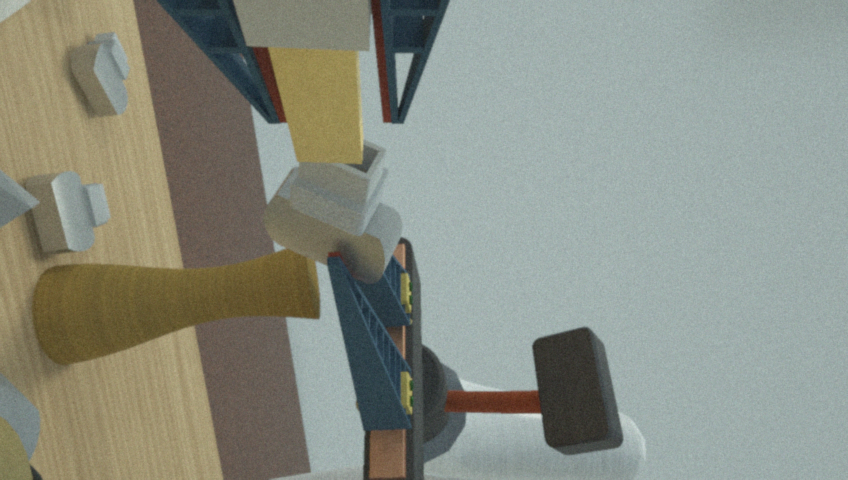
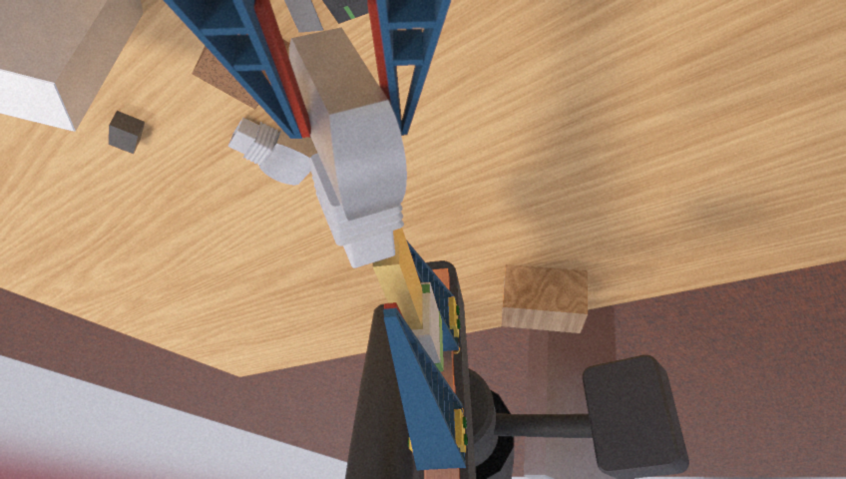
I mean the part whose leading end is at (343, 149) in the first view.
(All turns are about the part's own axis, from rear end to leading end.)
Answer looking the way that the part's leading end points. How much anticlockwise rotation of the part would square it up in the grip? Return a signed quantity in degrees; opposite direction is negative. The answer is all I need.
-21.6
